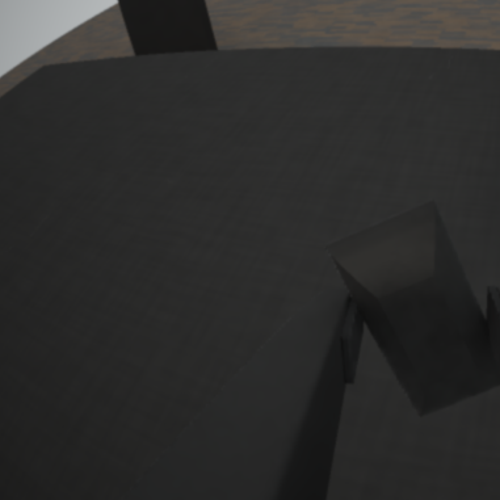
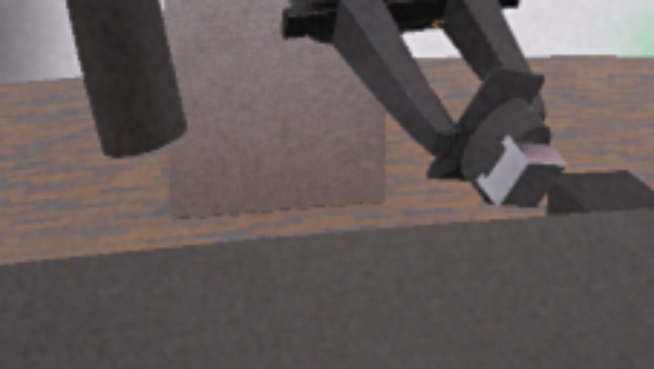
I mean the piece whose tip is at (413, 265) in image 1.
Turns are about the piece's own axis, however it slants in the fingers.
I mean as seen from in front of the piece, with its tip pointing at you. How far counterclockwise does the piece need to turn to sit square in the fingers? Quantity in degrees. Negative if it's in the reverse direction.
22
